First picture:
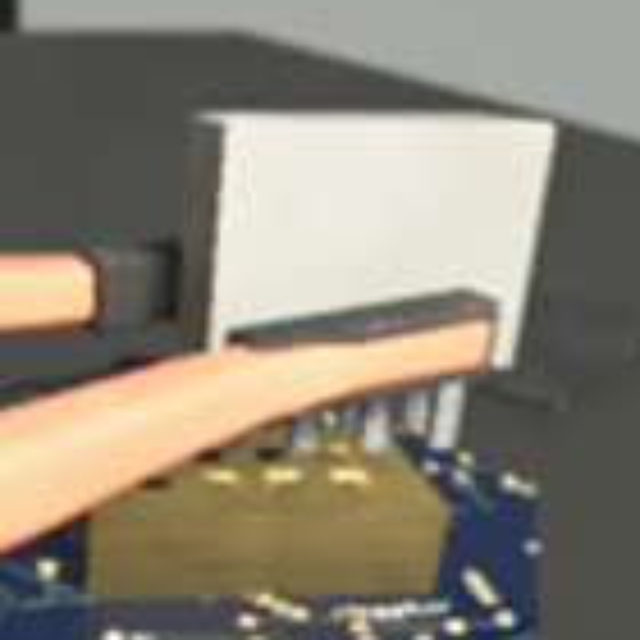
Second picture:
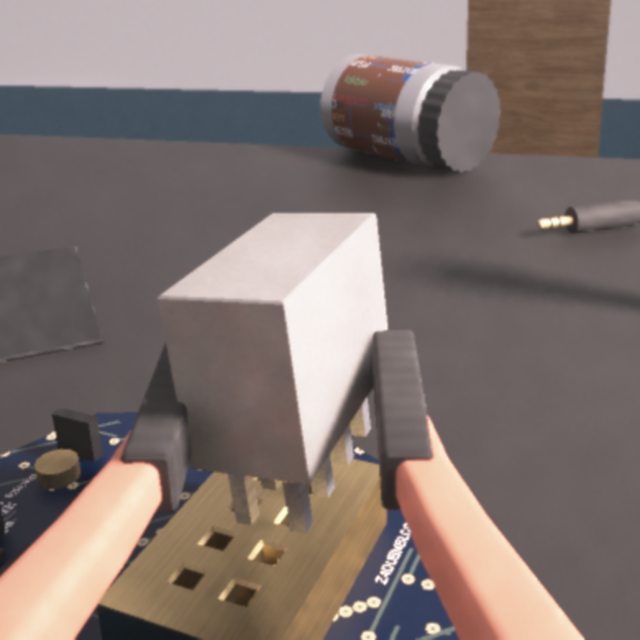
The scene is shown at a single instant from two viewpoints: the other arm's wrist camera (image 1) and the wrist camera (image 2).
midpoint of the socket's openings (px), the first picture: (247, 467)
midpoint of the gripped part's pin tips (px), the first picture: (323, 436)
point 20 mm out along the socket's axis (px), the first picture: (266, 306)
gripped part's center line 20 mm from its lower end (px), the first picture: (345, 261)
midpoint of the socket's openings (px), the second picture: (256, 527)
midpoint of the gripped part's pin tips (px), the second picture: (308, 472)
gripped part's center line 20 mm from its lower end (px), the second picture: (291, 349)
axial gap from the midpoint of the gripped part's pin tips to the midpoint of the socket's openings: 6.1 mm
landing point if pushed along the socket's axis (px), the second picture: (310, 506)
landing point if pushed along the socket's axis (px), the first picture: (316, 484)

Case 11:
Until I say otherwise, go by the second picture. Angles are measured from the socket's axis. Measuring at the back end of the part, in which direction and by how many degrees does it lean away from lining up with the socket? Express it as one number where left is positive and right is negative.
+5°

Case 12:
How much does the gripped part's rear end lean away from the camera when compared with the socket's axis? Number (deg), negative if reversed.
3

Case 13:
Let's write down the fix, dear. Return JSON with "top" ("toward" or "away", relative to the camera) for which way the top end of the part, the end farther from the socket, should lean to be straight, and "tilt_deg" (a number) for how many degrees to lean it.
{"top": "toward", "tilt_deg": 3}

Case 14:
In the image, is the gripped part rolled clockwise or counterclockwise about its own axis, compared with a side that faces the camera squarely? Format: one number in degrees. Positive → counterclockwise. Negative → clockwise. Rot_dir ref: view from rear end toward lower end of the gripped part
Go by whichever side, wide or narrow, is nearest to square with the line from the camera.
-27

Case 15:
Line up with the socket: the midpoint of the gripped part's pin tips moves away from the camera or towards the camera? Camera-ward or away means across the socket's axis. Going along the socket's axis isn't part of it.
towards

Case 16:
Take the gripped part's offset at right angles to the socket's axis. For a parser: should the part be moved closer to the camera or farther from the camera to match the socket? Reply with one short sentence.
It should be moved closer to the camera.

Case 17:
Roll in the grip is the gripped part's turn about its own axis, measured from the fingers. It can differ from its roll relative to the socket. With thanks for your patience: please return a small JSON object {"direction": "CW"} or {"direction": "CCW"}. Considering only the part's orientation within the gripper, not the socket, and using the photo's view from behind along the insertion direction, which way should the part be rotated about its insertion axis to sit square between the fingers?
{"direction": "CCW"}

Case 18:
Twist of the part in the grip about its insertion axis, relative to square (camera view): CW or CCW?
CW

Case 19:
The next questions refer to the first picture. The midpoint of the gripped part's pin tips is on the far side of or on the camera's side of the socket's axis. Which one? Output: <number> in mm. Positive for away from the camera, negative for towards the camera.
-3.1

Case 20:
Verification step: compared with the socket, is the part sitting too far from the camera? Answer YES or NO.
NO
